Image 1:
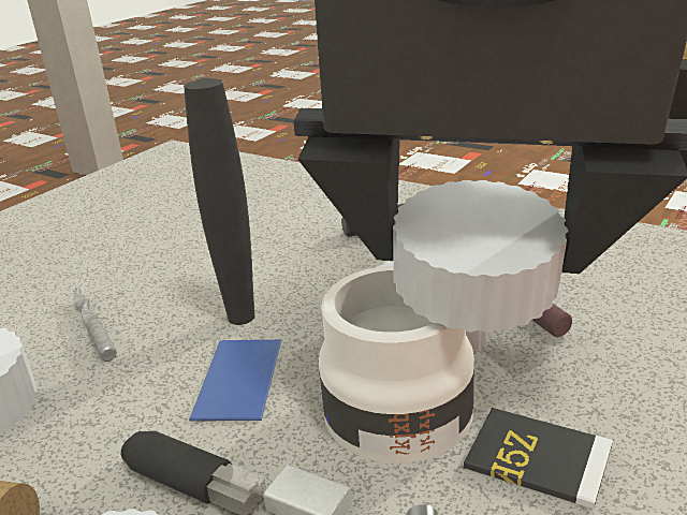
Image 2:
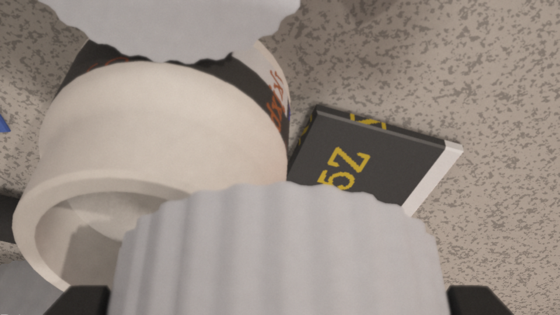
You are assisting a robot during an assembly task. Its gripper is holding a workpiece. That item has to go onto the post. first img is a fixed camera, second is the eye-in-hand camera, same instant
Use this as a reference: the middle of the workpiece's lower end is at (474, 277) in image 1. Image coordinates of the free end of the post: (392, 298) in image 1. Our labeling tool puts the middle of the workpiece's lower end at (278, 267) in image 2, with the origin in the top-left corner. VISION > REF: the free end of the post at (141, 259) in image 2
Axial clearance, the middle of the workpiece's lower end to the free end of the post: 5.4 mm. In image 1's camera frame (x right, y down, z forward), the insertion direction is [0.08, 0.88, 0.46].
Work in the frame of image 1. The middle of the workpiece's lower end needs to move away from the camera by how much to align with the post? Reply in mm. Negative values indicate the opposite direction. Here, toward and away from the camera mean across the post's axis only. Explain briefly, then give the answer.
Image 1: leading end at (474, 277), post at (392, 298)
Image 2: leading end at (278, 267), post at (141, 259)
Let g be the gap along the axis, d the offset away from image 1's camera, and s the offset to the right in image 1
s ≈ 27.9 mm
In image 1 it looks 6.2 mm out along the axis: 0.85 g + 0.52 d - 0.03 s = 6.2
In image 2 it looks -3.7 mm out along the axis: 0.85 g - 0.49 d - 0.21 s = -3.7
Solving: g = 5.3 mm, d = 4.8 mm
Final answer: -4.8
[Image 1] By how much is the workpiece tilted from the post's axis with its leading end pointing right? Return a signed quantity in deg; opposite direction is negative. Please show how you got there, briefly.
Leading end at (474, 277)
20 mm back along its center line: (478, 229)
If it were straight, that would be at (475, 224)
The difference has a component of 2.3 px right
At about 3.12 px/mm, that's 2.3 / 3.12 = 0.7 mm
Its rear end leans asin(0.7 / 20) = 2° that way, so its leading end points left
Final answer: -2
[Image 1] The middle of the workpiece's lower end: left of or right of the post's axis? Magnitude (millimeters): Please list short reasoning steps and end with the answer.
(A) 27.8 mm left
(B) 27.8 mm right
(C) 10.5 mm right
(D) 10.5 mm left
Leading end at (474, 277), post at (392, 298)
Gap along the axis ≈ 5.4 mm
Pushed straight on, it lands at (474, 290)
Its miss has a component of 81.6 px right
Scale that way ≈ 2.93 px/mm
Offset = 81.6 / 2.93 = 27.8 mm
Final answer: B
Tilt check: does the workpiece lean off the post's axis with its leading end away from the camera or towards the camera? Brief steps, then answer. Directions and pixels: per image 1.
Leading end at (474, 277)
20 mm back along its center line: (478, 229)
If it were straight, that would be at (475, 224)
The difference has a component of 4.0 px towards the camera
At about 1.34 px/mm, that's 4.0 / 1.34 = 3.0 mm
Its rear end leans asin(3.0 / 20) = 9° that way, so its leading end points away from the camera
Final answer: away
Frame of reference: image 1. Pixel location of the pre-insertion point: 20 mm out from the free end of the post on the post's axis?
(390, 247)
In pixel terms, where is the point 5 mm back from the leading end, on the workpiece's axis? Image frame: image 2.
(278, 294)
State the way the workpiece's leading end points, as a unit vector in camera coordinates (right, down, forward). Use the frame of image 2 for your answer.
[0.00, -0.80, 0.59]
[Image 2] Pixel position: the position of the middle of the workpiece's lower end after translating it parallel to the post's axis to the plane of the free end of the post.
(280, 243)
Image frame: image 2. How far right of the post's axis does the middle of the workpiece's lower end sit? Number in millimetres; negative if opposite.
25.5
